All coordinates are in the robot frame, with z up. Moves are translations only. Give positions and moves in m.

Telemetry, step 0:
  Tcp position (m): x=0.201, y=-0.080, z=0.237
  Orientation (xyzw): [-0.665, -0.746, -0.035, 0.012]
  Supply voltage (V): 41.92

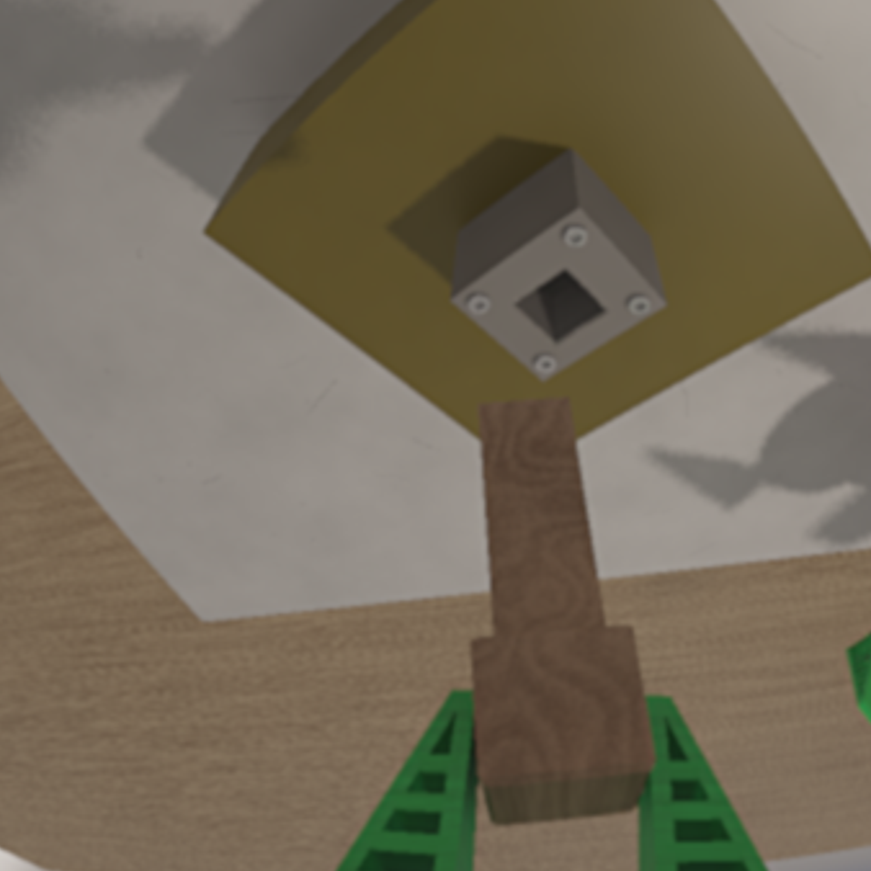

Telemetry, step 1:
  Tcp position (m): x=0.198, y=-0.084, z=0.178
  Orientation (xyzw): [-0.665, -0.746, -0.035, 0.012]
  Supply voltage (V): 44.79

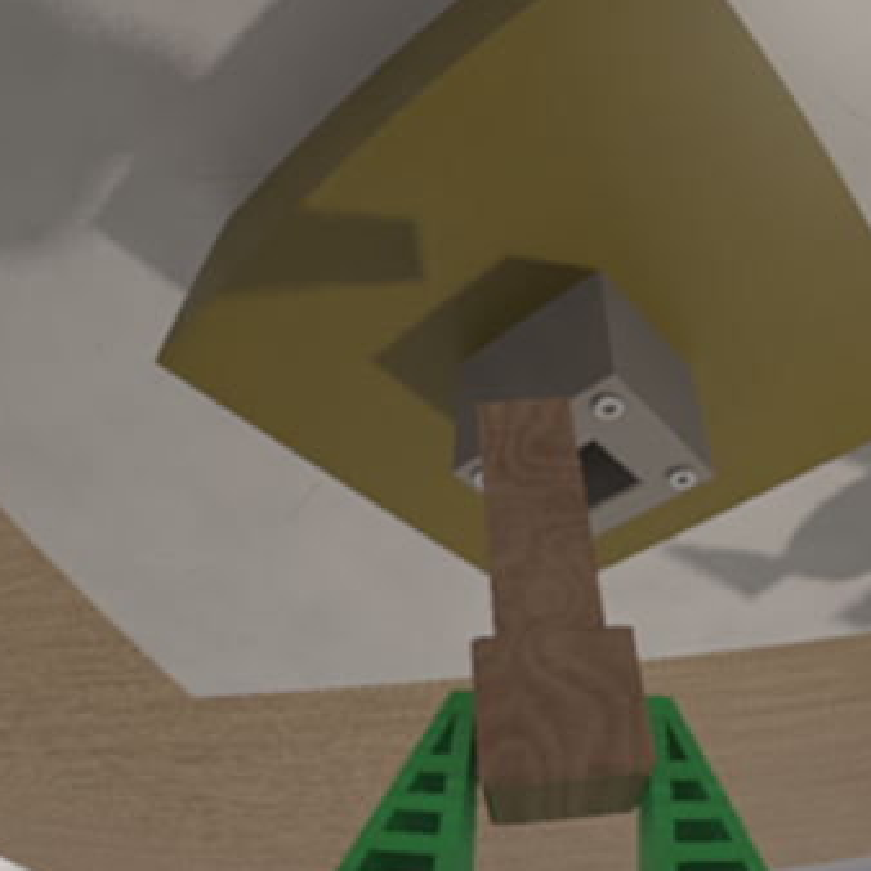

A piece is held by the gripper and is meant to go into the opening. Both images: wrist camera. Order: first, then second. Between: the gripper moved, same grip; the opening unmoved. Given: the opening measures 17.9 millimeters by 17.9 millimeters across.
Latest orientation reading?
[-0.665, -0.746, -0.035, 0.012]
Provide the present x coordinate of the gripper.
0.198
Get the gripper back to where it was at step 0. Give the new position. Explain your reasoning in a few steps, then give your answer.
Now at x=0.198, y=-0.084, z=0.178
Move by x=0.003, y=0.004, z=0.059
x: 0.198 + 0.003 = 0.201
y: -0.084 + 0.004 = -0.080
z: 0.178 + 0.059 = 0.237
=> x=0.201, y=-0.080, z=0.237
